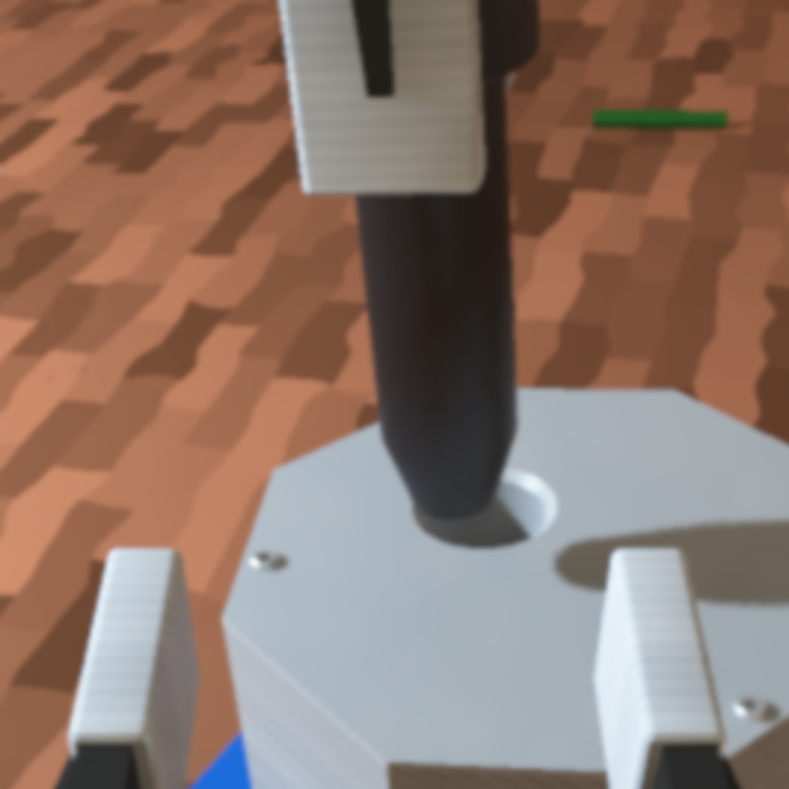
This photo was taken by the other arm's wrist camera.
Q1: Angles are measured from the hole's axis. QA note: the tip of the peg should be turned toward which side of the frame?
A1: Left
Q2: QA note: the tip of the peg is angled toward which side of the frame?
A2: Right
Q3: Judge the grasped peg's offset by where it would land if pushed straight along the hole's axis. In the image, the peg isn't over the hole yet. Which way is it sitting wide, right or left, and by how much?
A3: Left, 4.7 mm
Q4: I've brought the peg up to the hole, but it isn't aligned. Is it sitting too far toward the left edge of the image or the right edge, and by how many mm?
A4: The left edge, 4.7 mm
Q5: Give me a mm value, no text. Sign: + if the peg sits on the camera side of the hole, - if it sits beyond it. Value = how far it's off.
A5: 16.4
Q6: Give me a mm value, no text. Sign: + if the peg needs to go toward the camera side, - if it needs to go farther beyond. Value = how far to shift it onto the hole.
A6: -16.4
